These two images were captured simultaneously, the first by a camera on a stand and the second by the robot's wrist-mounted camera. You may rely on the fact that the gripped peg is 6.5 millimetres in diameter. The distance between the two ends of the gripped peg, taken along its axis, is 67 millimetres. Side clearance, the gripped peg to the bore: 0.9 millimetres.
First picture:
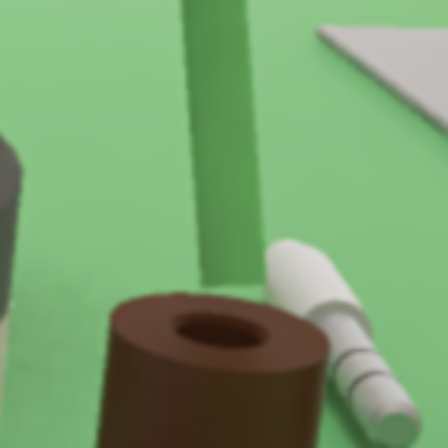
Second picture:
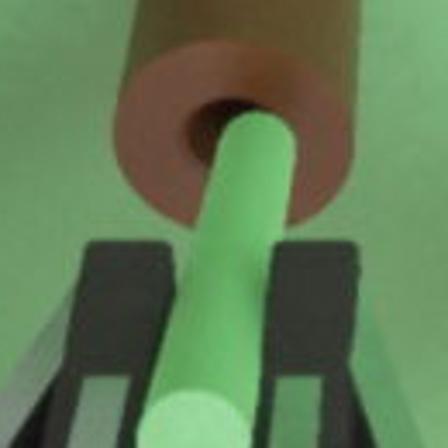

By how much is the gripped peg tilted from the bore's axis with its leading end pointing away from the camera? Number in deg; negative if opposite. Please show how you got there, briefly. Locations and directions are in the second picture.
If it were straight, the gripped peg would be seen about 36° from end-on
It's seen about 15° from end-on
Its tail end leans 36 - 15 = 21° towards the camera, so its leading end points away from the camera
=> 21
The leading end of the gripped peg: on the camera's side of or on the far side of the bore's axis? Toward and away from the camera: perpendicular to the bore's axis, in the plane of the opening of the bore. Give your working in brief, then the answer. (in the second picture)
The second picture: leading end at (257, 149), bore at (233, 142)
The first picture: leading end at (234, 286), bore at (219, 330)
Let g be the gap along the axis, d the offset away from the second picture's camera, and s the offset to the right in the second picture
s ≈ 2.2 mm
In the second picture it looks 0.3 mm out along the axis: 0.59 g + 0.81 d - 0.01 s = 0.3
In the first picture it looks 4.5 mm out along the axis: 0.94 g - 0.3 d + 0.15 s = 4.5
Solving: g = 3.7 mm, d = -2.3 mm
=> Camera's side
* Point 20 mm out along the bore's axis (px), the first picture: (243, 136)
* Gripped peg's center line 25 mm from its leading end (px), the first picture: (216, 34)
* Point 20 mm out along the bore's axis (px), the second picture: (215, 285)
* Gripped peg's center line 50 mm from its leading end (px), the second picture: (214, 344)
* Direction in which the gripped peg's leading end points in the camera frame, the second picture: [-0.02, -0.28, 0.96]
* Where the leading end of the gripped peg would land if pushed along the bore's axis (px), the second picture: (260, 124)
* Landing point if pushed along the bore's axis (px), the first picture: (229, 321)
